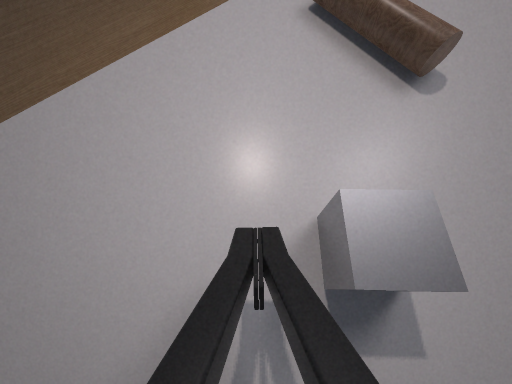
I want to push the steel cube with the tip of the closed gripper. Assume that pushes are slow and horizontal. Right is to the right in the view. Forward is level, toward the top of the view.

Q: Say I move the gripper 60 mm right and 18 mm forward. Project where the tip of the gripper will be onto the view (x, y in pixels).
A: [369, 204]

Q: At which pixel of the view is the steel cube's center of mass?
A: [373, 244]

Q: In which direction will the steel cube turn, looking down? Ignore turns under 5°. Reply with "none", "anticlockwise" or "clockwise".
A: clockwise
